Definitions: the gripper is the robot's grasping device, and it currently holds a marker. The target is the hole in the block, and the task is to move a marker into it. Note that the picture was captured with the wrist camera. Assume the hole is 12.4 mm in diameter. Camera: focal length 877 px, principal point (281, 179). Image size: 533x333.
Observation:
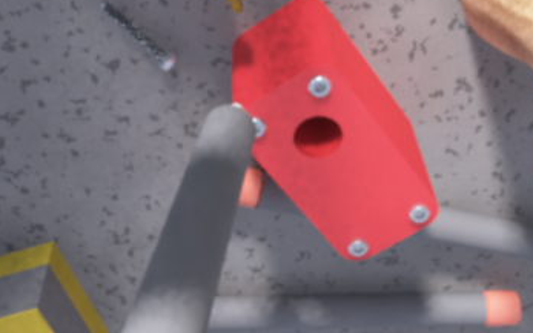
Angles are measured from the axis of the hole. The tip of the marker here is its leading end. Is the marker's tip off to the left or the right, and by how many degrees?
The right, 7°

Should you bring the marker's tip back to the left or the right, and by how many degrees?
The left, 7°

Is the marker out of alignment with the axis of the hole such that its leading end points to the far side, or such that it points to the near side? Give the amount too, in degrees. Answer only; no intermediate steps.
Far side, 9 degrees

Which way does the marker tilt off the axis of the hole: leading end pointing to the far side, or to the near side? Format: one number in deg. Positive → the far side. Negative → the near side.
9

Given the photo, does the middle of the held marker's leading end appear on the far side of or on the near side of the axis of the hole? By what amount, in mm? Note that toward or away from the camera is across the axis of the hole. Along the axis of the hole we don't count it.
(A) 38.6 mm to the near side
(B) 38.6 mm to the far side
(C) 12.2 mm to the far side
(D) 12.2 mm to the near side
D

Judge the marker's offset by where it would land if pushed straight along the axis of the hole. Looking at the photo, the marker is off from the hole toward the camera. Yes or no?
Yes

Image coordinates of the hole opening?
(318, 137)

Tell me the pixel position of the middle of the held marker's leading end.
(238, 104)

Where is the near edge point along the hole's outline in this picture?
(316, 116)

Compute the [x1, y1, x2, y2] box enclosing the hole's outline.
[293, 115, 342, 157]

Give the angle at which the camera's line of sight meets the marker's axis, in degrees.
23 degrees

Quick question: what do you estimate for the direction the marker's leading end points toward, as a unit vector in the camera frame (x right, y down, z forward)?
[0.08, -0.45, 0.89]

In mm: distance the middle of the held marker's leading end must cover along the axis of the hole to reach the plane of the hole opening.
1.1 mm

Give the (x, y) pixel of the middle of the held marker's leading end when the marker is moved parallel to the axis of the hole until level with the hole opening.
(237, 102)

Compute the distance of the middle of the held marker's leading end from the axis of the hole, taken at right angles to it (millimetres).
22.3 mm
